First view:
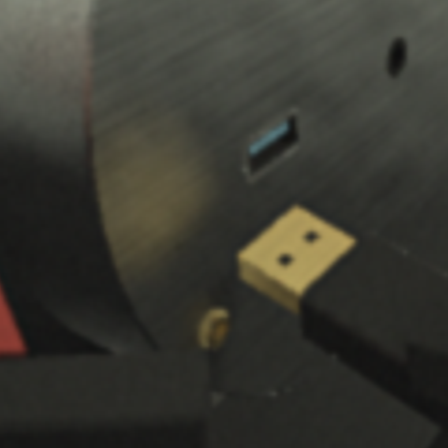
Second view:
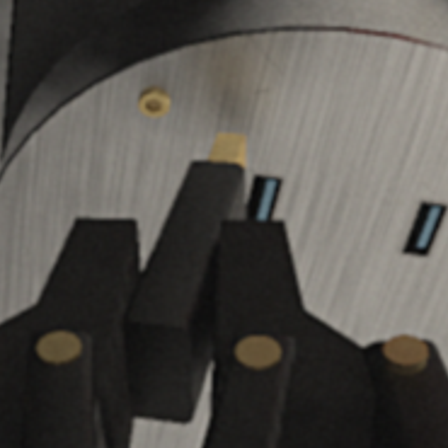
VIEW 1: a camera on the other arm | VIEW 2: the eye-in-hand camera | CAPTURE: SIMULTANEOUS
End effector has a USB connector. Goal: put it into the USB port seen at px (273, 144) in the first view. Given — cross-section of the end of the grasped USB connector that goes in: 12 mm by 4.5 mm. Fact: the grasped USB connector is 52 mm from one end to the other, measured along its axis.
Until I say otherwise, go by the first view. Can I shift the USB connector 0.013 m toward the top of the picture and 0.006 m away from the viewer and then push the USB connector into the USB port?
No. Swing the USB connector's tail end 11° toward the top of the picture, pivoting on its tip. Twist it 12° clockwise, as seen from its tail end. Then make that move, and slide it straight in.
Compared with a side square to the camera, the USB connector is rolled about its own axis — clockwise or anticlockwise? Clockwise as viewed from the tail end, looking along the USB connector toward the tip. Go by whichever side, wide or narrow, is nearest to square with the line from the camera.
clockwise
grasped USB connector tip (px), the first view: (268, 241)
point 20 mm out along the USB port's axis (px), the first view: (390, 177)
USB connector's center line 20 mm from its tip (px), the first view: (382, 311)
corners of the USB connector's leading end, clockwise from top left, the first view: (237, 255), (295, 204), (297, 227), (240, 278)
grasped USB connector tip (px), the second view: (231, 166)
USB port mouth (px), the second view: (261, 203)
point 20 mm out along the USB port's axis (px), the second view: (259, 283)
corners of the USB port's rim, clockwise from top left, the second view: (253, 173), (283, 178), (268, 232), (240, 228)
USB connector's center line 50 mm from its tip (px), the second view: (159, 366)
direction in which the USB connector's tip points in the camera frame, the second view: [0.14, -0.35, 0.93]
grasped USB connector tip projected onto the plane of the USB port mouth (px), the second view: (233, 138)
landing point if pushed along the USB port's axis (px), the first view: (224, 226)
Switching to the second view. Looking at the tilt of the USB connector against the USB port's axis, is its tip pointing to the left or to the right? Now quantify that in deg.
right, 8°
